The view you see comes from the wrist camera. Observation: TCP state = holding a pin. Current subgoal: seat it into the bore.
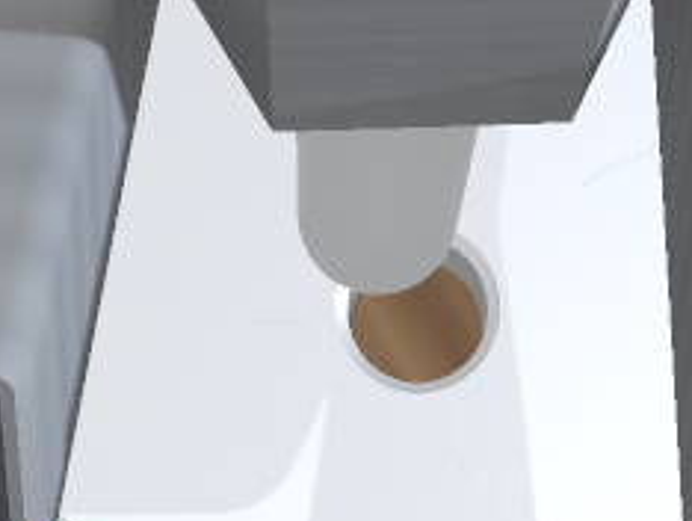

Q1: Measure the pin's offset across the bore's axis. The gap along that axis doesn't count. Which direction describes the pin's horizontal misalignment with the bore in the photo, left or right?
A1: Left
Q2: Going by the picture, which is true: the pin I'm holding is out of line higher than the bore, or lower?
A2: lower
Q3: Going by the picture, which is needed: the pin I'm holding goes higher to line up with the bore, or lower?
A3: higher
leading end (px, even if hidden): (377, 213)
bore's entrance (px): (417, 305)
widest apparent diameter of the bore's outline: 147 px
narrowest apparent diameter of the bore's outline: 140 px
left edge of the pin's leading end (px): (305, 212)
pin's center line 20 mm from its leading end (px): (388, 103)
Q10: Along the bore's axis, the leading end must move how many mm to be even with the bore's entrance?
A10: Unclear when looking along the axis: about 11 to 27 mm. A look from the side would settle it.
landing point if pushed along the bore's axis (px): (372, 316)
